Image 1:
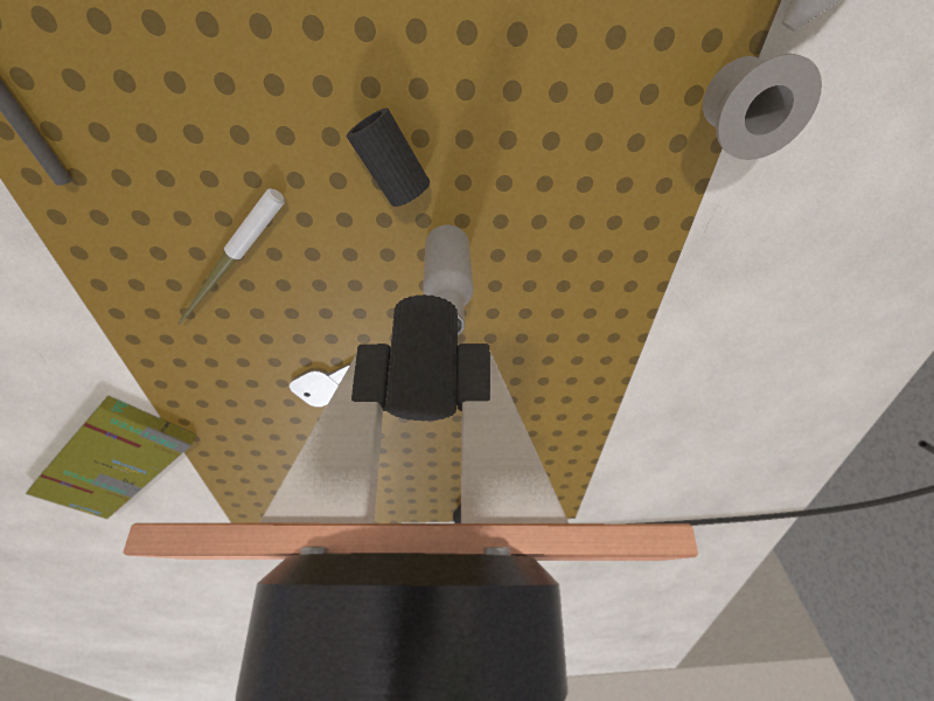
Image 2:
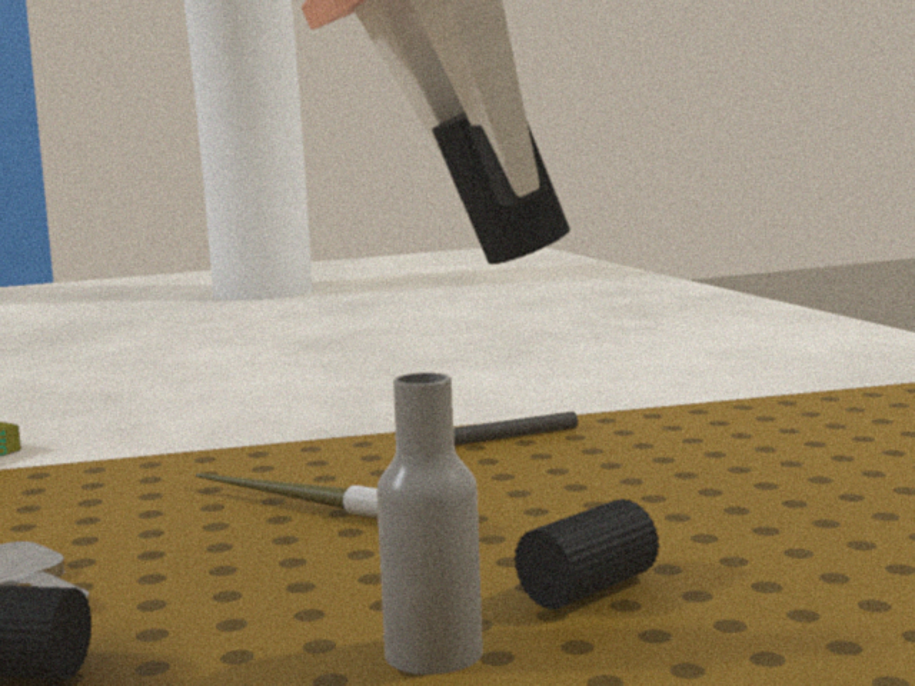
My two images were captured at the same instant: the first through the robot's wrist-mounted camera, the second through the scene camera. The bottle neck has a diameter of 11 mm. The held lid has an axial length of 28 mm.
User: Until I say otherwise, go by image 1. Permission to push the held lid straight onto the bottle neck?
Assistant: Not yet. Swing the held lid's back end 21° toward the camera, pivoting on its leading end. Shift the held lid 6.9 mm right and 23.1 mm away from the camera. Then guide it straight on.
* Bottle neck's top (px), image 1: [448, 325]
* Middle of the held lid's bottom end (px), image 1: [426, 312]
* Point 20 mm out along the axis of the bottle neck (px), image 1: [449, 366]
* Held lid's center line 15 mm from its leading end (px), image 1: [423, 362]
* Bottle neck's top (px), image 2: [422, 378]
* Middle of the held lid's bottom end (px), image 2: [528, 245]
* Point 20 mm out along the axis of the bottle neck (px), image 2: [417, 272]
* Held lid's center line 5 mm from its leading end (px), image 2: [519, 222]
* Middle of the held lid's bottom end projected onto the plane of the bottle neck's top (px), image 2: [531, 361]
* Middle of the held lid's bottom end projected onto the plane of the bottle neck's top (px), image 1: [428, 267]
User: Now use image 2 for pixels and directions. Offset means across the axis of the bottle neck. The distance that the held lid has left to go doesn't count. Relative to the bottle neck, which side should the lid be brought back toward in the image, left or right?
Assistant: Left
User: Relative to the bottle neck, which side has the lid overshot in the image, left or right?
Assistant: Right
